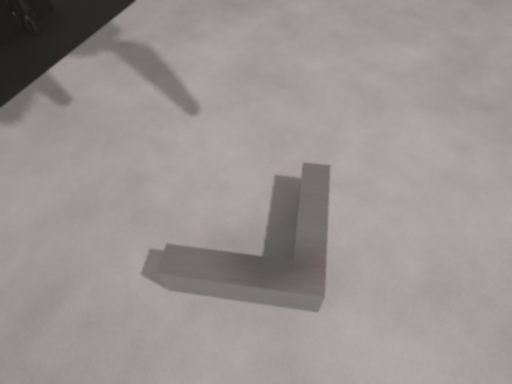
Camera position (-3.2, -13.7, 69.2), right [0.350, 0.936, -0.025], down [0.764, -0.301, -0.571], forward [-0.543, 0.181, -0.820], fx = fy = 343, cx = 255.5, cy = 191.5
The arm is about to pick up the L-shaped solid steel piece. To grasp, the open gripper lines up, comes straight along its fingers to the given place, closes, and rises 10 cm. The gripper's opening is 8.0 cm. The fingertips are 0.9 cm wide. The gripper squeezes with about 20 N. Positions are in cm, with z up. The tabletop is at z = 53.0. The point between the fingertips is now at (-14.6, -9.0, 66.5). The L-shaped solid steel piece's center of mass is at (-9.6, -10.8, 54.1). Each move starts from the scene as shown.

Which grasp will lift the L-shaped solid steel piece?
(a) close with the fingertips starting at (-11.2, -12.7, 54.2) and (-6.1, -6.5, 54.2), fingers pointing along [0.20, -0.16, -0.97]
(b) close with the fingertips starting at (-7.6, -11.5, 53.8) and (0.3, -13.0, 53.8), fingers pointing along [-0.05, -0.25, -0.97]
(a)

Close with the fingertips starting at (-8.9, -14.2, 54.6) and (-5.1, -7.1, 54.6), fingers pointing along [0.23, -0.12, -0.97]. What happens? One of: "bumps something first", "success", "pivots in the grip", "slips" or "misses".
bumps something first

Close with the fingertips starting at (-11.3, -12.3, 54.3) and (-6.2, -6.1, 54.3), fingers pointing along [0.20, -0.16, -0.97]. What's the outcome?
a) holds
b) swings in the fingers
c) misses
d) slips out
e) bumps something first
a

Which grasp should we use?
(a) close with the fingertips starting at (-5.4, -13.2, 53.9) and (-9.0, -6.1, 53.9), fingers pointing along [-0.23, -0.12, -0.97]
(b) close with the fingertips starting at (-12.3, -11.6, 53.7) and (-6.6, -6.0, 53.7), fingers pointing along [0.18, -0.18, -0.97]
(b)

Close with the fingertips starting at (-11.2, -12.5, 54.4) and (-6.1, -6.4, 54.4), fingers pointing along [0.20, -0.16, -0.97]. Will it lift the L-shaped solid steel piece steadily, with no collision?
Yes.

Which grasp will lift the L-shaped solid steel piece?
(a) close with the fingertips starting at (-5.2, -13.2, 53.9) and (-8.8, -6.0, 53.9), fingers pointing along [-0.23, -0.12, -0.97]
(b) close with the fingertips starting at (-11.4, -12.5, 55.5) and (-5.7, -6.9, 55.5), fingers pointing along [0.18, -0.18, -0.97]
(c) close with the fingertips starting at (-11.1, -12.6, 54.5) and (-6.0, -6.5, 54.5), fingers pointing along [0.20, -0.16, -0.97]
(c)

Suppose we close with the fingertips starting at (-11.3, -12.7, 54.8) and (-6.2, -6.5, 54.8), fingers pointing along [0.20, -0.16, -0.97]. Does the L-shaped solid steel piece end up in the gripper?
Yes
